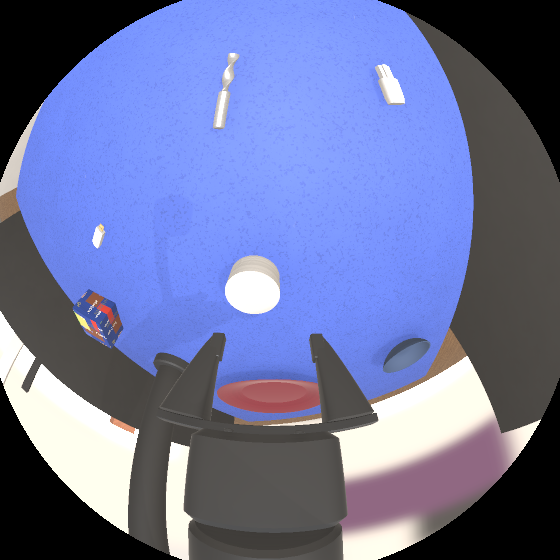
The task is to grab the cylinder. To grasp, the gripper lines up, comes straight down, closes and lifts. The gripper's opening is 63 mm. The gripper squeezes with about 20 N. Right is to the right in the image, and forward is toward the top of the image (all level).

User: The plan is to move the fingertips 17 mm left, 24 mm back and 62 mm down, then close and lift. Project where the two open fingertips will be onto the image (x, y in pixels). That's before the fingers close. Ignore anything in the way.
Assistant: (225, 304) and (283, 304)

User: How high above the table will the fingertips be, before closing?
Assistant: 16 mm

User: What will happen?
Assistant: It slips out as the fingers close.

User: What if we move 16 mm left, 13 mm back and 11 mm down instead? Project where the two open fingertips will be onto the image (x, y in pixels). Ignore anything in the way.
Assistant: (213, 334) and (287, 336)

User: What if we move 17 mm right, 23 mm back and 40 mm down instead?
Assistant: (254, 318) and (318, 318)

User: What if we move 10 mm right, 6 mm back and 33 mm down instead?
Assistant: (245, 311) and (315, 311)

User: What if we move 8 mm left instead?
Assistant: (216, 335) and (299, 337)

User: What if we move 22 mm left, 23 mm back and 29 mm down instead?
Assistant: (214, 325) and (279, 327)

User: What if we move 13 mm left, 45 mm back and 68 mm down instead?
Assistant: (233, 314) and (286, 314)

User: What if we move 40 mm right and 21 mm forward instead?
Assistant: (278, 317) and (366, 314)

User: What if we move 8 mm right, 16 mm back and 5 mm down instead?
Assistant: (239, 343) and (315, 343)
